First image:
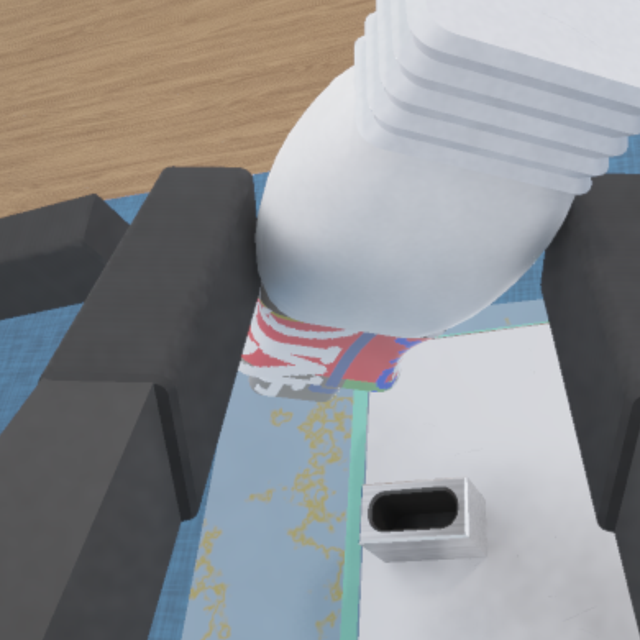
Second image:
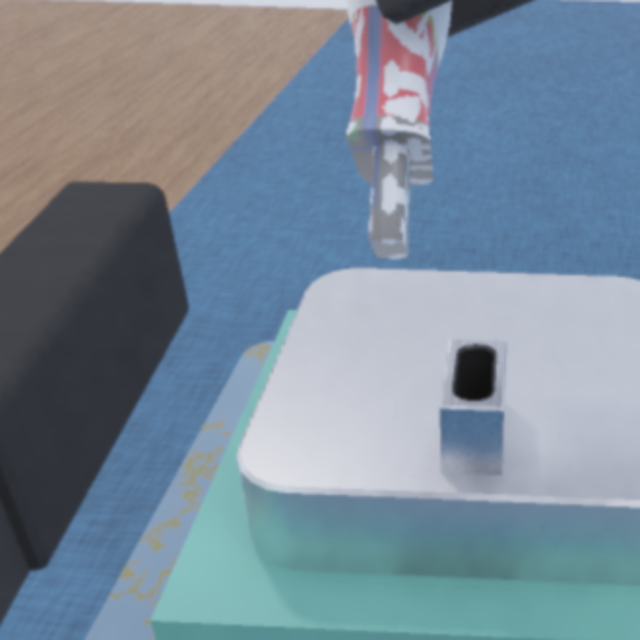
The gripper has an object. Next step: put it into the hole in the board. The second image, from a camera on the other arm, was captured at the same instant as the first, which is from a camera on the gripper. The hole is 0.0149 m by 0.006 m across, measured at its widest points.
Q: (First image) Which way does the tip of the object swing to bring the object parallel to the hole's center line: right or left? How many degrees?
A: 40 degrees right
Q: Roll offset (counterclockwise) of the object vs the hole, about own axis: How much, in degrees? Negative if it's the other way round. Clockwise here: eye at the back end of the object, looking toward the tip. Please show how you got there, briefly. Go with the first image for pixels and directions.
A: Across its tip, its midline runs from [250, 380] to [331, 390]
Matched to the hole, that would run from [250, 377] to [331, 393]
So it's rolled about 4° counterclockwise
=> 4
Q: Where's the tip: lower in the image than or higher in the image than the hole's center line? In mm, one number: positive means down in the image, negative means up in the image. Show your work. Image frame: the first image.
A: Tip at [291, 385], hole at [412, 509]
Gap along the axis ≈ 28.1 mm
Pushed straight in, it lands at [357, 449]
Its miss has a component of 66.5 px up in the image
Scale that way ≈ 5.63 px/mm
Offset = 66.5 / 5.63 = 11.8 mm
=> -11.8
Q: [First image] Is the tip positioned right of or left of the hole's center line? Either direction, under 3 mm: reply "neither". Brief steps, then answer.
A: Tip at [291, 385], hole at [412, 509]
Gap along the axis ≈ 28.1 mm
Pushed straight in, it lands at [357, 449]
Its miss has a component of 55.3 px left
Scale that way ≈ 5.46 px/mm
Offset = 55.3 / 5.46 = 10.1 mm
=> left
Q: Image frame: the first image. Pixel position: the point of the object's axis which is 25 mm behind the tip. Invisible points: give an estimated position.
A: [344, 307]
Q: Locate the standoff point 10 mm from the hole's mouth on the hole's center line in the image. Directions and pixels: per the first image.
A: [393, 491]
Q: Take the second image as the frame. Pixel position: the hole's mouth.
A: [475, 371]
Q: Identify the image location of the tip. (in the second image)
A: [389, 249]
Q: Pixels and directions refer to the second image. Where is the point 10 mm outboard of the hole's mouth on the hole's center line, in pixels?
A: [475, 320]
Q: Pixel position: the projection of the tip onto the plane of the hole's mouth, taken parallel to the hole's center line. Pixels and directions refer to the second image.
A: [397, 408]
